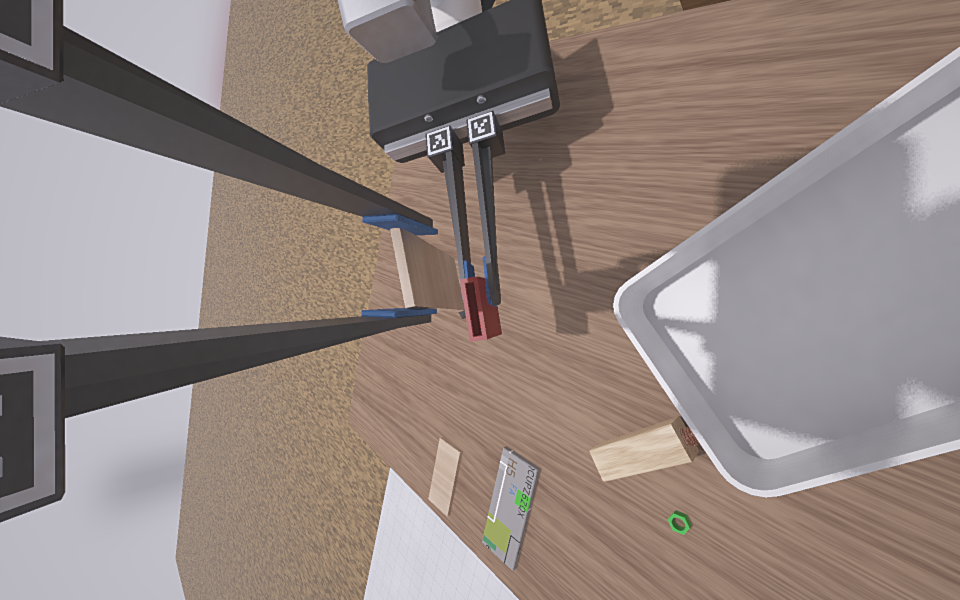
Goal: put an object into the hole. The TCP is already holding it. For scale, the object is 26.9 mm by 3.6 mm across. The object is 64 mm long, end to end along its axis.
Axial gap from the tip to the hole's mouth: 8.4 mm
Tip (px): [456, 284]
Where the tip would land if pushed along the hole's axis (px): [462, 285]

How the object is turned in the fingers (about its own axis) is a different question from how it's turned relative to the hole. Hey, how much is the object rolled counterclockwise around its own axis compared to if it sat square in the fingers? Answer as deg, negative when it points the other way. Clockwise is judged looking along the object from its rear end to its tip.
+14
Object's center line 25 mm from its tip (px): [440, 279]
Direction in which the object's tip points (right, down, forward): [0.21, 0.05, 0.98]
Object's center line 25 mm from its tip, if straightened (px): [434, 282]

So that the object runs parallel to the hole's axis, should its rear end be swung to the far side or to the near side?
Far side

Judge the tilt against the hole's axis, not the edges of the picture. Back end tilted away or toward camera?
toward
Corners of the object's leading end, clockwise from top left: [447, 259], [454, 258], [465, 310], [458, 311]

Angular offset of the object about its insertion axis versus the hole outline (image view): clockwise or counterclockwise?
counterclockwise

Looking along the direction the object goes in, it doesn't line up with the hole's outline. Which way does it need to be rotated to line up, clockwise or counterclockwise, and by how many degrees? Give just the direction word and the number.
clockwise 3

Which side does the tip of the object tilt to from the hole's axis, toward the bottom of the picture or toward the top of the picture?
Down

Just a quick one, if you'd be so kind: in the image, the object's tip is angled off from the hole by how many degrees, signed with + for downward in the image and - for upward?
+3°
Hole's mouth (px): [473, 309]

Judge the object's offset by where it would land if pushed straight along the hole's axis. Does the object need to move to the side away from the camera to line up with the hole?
No

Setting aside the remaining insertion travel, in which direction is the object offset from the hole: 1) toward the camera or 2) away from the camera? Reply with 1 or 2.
2
